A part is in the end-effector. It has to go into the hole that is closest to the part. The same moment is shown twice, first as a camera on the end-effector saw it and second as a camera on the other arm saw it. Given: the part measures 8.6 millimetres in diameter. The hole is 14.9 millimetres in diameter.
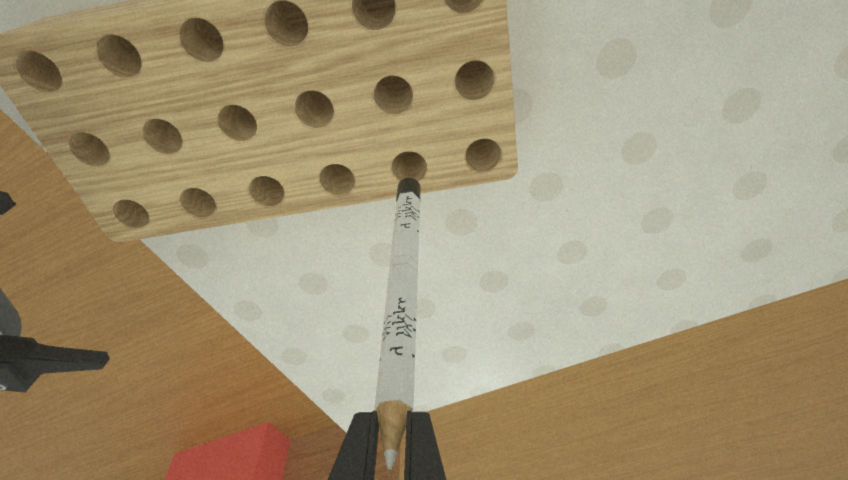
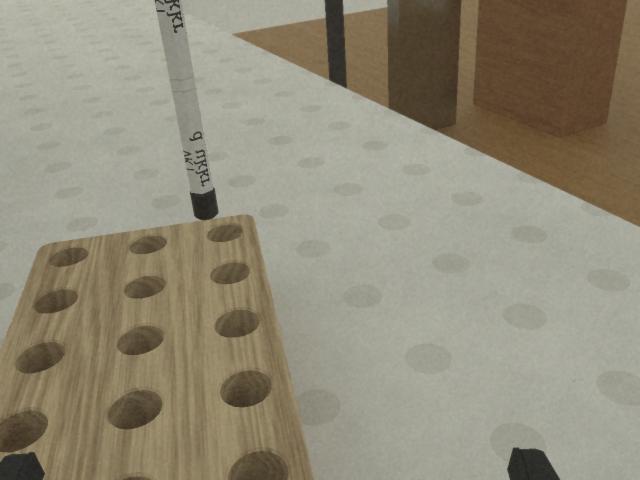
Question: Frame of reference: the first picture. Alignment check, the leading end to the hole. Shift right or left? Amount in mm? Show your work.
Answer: Leading end at (409, 186), hole at (409, 168)
Gap along the axis ≈ 23.8 mm
Pushed straight in, it lands at (409, 157)
Its miss has a component of 0.3 px right
Scale that way ≈ 2.43 px/mm
Offset = 0.3 / 2.43 = 0.1 mm
So: 0.1 mm left
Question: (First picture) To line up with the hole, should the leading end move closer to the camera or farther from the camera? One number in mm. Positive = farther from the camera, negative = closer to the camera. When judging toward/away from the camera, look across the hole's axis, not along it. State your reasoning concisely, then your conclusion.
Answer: The first picture: leading end at (409, 186), hole at (409, 168)
The second picture: leading end at (206, 215), hole at (230, 271)
Let g be the gap along the axis, d the offset away from the first picture's camera, and s the offset to the right in the first picture
s ≈ 0.1 mm
In the first picture it looks 6.6 mm out along the axis: 0.46 g + 0.89 d = 6.6
In the second picture it looks 20.8 mm out along the axis: 0.85 g - 0.12 d + 0.52 s = 20.8
Solving: g = 23.7 mm, d = -4.8 mm
So: 4.8
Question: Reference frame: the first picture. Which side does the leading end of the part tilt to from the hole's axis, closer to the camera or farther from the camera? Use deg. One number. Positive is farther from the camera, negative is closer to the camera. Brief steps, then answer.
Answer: If it were straight, the part would be seen about 30° from end-on
It's seen about 30° from end-on
Its rear end leans 30 - 30 = 0°
So: 0
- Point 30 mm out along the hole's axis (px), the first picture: (408, 206)
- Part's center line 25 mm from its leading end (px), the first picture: (406, 224)
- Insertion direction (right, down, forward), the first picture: [-0.02, -0.60, 0.80]
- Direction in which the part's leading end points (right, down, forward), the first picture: [0.00, -0.60, 0.80]
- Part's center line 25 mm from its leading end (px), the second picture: (195, 150)
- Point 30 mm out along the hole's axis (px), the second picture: (218, 199)
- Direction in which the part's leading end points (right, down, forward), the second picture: [0.06, 0.85, 0.52]
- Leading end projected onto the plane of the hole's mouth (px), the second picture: (216, 272)
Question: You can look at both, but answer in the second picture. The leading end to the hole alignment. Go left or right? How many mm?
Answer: 4.8 mm right
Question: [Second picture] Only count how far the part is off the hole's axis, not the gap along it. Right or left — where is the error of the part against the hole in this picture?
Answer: Left
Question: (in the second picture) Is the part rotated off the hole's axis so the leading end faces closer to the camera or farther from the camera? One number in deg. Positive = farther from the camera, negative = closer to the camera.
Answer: 1
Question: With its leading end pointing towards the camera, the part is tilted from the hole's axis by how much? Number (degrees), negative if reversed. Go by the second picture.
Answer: -1
